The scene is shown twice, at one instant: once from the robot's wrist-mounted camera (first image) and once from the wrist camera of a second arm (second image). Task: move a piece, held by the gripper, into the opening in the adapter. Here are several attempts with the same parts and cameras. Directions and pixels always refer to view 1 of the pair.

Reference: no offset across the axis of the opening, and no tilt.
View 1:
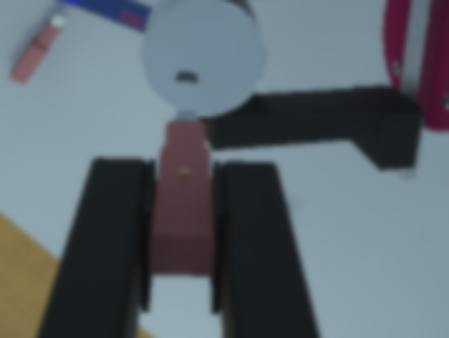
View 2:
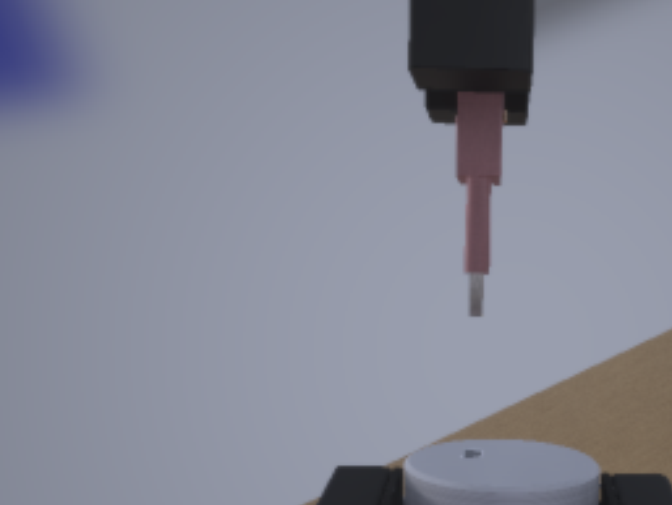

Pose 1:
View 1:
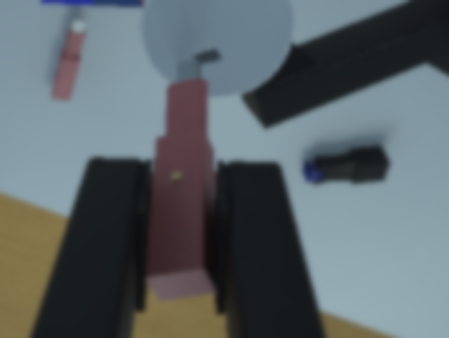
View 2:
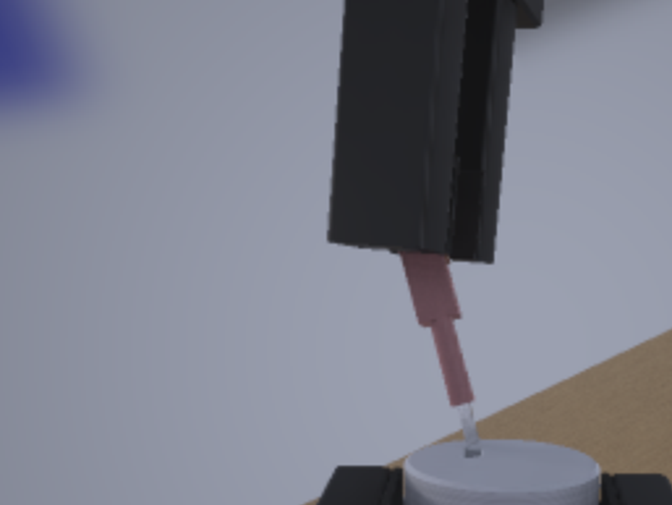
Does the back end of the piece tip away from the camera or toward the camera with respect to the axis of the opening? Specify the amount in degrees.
away, 18°
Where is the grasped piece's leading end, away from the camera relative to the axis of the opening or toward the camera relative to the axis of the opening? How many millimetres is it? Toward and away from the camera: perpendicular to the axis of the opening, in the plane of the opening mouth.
away, 1.2 mm
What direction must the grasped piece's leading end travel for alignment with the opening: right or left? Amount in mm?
right, 4.7 mm
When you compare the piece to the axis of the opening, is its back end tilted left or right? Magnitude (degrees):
left, 3°
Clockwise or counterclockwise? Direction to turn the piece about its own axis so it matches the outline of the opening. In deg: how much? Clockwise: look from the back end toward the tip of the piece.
0°
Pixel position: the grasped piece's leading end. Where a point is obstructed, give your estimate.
(188, 64)
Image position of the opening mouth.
(206, 57)
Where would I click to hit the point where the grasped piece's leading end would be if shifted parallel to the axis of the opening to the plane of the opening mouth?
(188, 62)
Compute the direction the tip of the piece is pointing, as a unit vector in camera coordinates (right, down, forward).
[0.01, -0.65, 0.76]
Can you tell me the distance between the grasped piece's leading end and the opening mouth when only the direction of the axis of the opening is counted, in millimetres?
0.9 mm

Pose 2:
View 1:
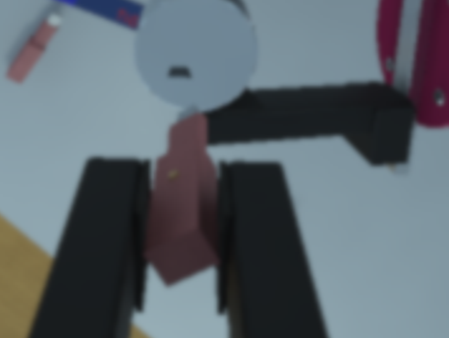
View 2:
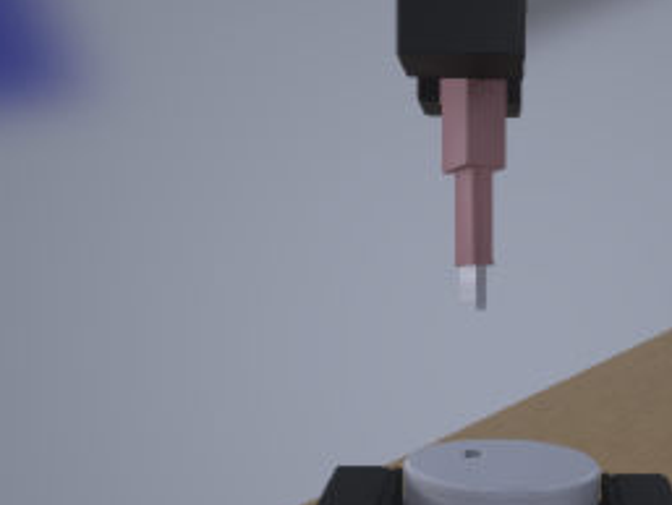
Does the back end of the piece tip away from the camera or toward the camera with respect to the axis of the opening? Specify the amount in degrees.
away, 2°
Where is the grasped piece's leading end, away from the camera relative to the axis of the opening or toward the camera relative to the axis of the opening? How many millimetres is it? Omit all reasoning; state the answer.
away, 0.3 mm
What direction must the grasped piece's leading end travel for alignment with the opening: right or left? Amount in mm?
left, 3.0 mm
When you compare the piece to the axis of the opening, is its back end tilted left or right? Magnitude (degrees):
left, 1°
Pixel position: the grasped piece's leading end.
(188, 112)
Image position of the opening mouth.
(179, 72)
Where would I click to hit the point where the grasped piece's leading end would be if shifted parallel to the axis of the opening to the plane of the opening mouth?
(189, 73)
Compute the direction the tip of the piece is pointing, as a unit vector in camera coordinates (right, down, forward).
[0.01, -0.34, 0.94]
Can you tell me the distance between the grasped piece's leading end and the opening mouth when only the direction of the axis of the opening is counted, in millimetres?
29.6 mm
